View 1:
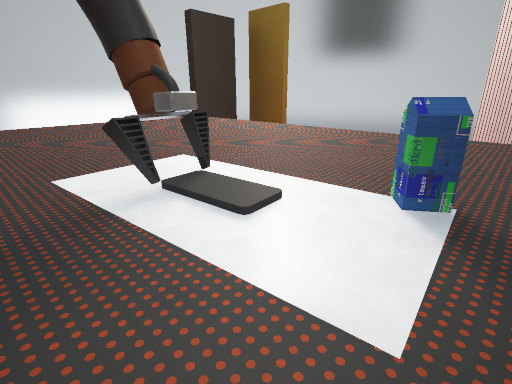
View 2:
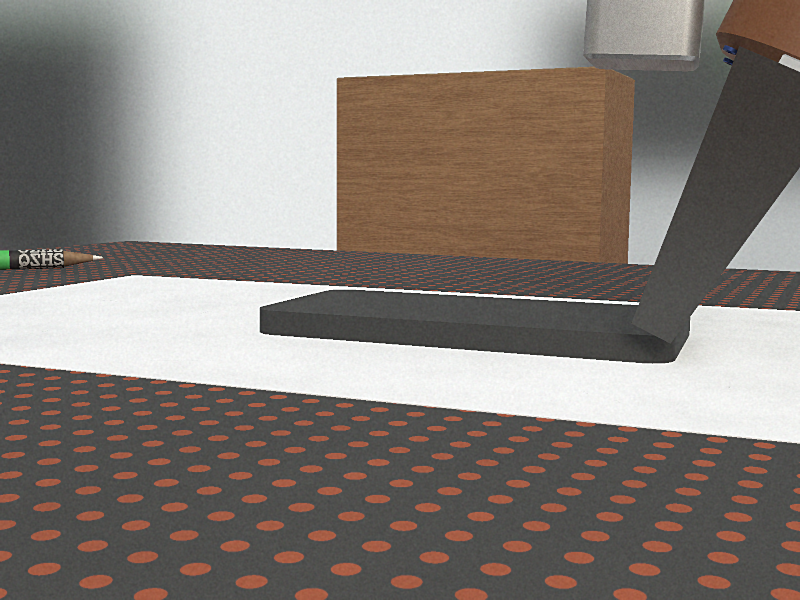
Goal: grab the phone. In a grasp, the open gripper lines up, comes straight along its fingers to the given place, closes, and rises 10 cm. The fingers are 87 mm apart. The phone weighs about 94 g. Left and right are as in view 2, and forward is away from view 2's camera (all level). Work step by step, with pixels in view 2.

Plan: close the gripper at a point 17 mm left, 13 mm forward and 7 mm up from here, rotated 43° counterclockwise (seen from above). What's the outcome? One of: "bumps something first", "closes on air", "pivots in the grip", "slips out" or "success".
Open fingertips: [546, 278] and [684, 303]
Their height above the table: 19 mm
Way in: clear.
Between the pads: nothing. They close 7 mm short of it.
Answer: closes on air
